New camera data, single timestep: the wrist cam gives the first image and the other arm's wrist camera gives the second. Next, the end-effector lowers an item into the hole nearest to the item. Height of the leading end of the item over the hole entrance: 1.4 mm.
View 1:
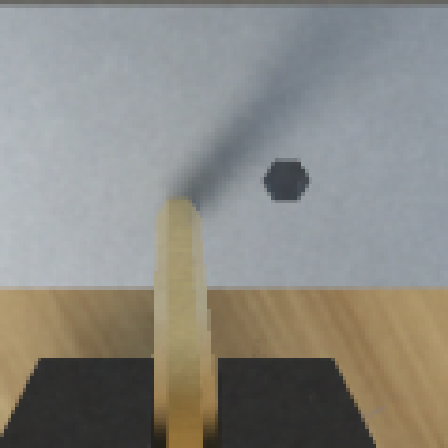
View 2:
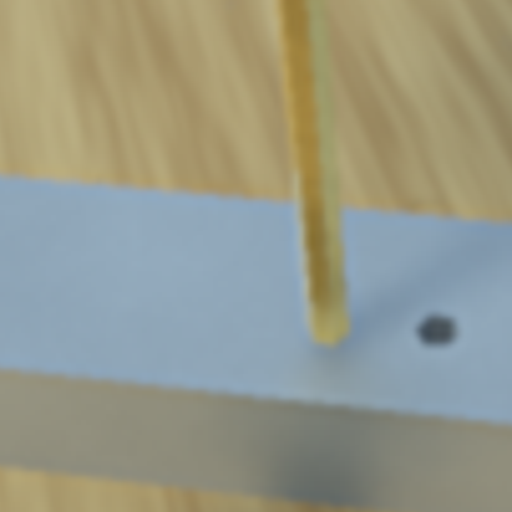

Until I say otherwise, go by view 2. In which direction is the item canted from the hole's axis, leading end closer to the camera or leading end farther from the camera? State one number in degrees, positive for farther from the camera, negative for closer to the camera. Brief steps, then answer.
Leading end at [329, 332]
30 mm back along its center line: [307, 73]
If it were straight, that would be at [299, 79]
The difference has a component of 5.4 px farther from the camera
At about 7.09 px/mm, that's 5.4 / 7.09 = 0.8 mm
Its tail end leans asin(0.8 / 30) = 2° that way, so its leading end points closer to the camera
=> -2

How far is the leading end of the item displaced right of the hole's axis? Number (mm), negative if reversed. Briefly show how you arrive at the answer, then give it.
Leading end at [329, 332], hole at [438, 330]
Gap along the axis ≈ 1.4 mm
Pushed straight in, it lands at [330, 342]
Its miss has a component of 108.9 px left
Scale that way ≈ 10.13 px/mm
Offset = 108.9 / 10.13 = 10.8 mm
=> -10.8
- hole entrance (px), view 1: [286, 181]
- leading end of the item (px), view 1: [178, 215]
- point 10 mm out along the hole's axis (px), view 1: [293, 211]
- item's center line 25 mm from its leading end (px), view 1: [180, 300]
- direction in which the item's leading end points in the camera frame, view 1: [-0.01, -0.27, 0.96]
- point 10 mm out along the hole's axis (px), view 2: [435, 256]
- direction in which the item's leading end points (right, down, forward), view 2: [-0.01, 0.74, 0.67]
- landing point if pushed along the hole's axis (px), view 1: [178, 211]

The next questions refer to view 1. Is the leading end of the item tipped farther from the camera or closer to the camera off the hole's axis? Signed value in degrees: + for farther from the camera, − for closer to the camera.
2

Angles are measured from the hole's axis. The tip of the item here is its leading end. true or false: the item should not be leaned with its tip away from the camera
true
